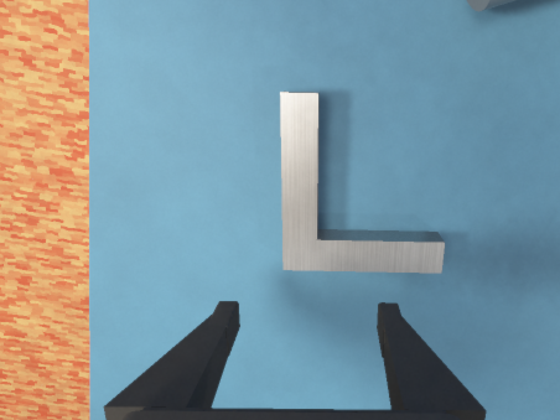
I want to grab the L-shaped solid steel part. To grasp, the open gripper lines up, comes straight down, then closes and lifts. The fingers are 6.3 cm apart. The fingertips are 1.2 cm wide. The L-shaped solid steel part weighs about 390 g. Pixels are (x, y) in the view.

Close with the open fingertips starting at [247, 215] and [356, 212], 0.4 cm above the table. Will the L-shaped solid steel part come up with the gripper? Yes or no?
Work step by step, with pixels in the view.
Way in: clear.
The fingers overlap it by 1.1 cm from their tips.
Width at the pads: 1.9 cm
Once gripped, the pads press on it head-on.
Weight: about 390 g
Center of mass: [334, 212], 1.9 cm horizontally from the middle of where it's gripped
The pads can hold that.
Answer: Yes
